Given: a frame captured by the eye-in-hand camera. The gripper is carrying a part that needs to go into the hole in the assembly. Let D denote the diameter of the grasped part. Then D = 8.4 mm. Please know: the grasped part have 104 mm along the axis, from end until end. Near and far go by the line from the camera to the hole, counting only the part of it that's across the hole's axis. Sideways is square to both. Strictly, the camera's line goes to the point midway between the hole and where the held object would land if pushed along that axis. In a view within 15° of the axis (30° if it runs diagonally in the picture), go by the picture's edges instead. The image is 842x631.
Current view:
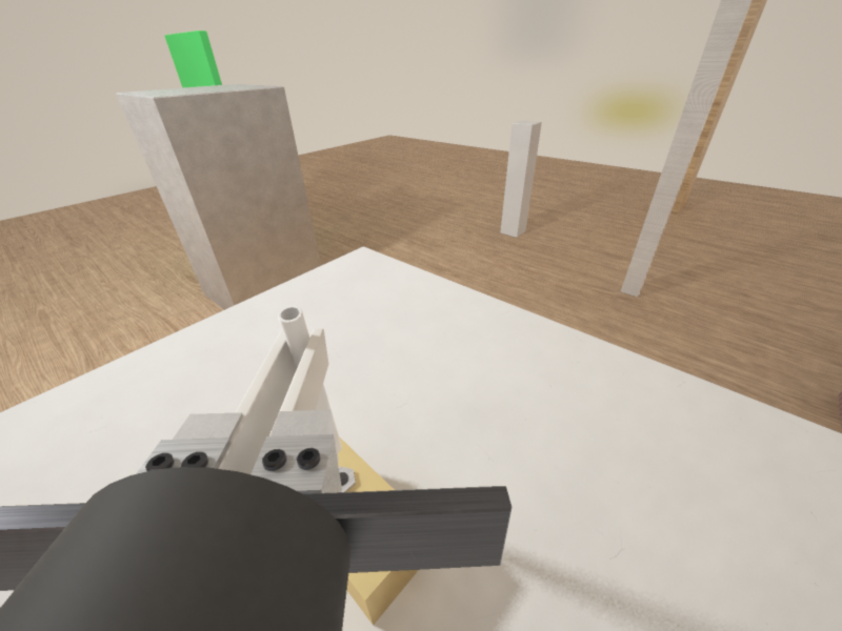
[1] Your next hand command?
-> Tilt the part's tail end 9° away from the camera, pivoting on its tip. Move the part 1 mm left and 2 mm towards the camera. Then push it straight in.
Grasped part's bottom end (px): (334, 447)
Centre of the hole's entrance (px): (341, 479)
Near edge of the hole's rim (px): (343, 485)
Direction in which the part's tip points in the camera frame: [-0.02, 0.71, 0.70]
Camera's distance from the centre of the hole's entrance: 24.3 cm
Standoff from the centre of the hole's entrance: 28 mm
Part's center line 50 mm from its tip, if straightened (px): (316, 384)
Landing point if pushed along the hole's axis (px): (341, 475)
